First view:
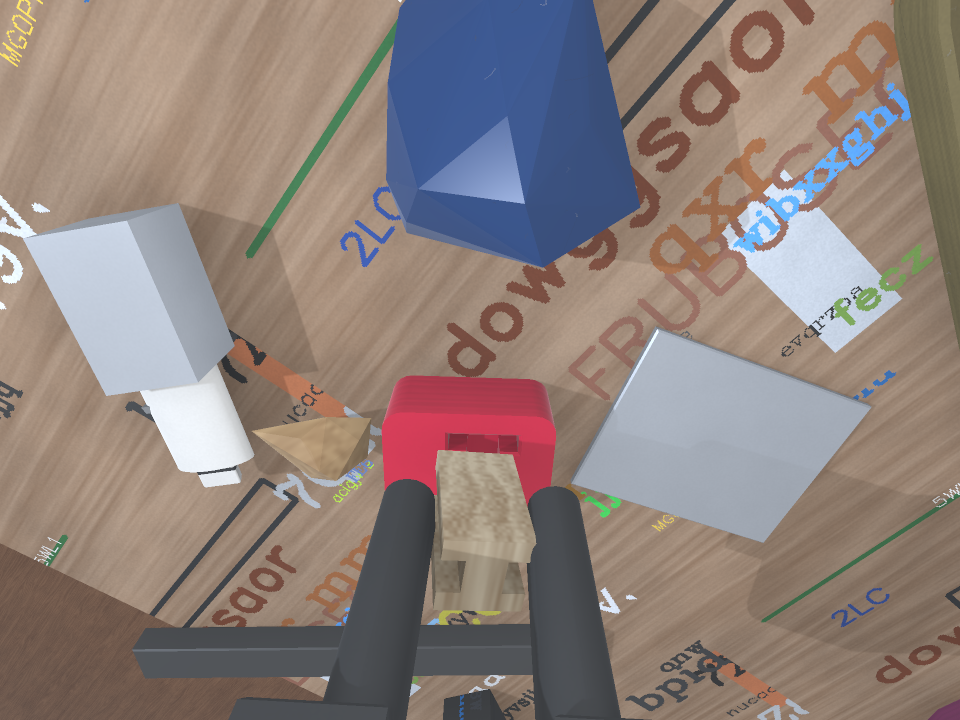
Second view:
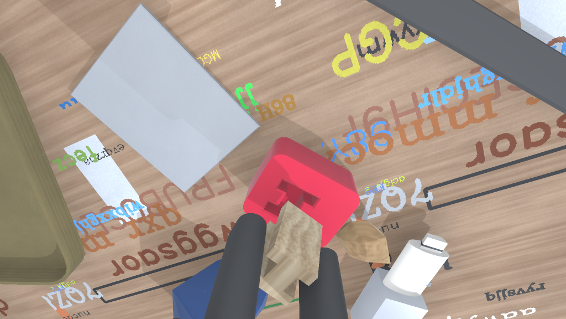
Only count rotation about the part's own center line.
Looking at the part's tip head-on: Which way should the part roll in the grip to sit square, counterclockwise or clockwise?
Clockwise
